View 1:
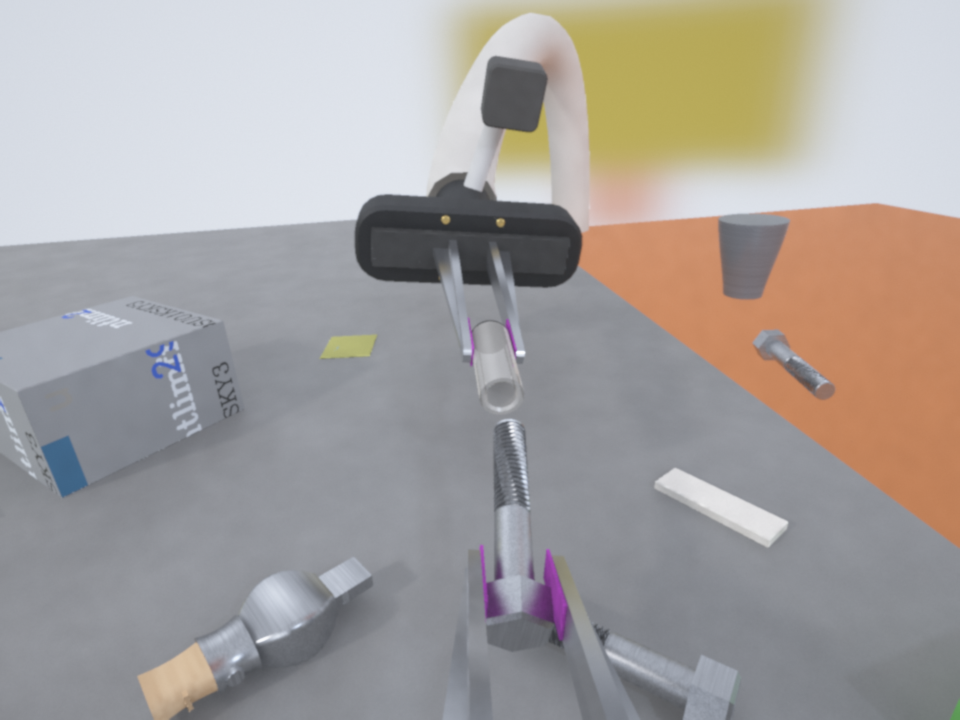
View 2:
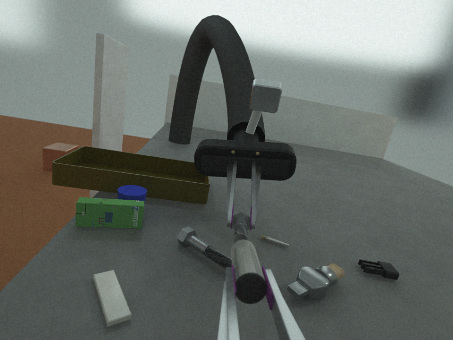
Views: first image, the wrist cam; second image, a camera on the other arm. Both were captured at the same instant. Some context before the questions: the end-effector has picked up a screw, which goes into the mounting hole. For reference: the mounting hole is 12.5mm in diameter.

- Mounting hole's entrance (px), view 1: (501, 396)
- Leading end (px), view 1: (509, 429)
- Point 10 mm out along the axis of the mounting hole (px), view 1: (505, 411)
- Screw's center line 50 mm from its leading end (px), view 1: (513, 549)
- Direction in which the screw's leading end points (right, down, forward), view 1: [0.02, -0.63, 0.78]
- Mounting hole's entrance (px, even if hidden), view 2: (243, 251)
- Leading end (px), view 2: (240, 240)
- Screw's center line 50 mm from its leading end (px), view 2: (241, 226)
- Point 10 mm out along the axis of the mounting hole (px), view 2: (241, 245)
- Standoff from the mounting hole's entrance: 0.021 m
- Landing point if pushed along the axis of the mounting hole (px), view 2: (242, 251)
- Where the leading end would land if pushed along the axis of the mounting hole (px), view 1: (502, 396)
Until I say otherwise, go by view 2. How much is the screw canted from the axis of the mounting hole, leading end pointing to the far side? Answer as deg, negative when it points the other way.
-8.0
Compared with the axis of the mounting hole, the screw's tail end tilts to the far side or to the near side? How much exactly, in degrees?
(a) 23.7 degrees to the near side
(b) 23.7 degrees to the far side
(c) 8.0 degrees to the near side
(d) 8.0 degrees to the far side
d
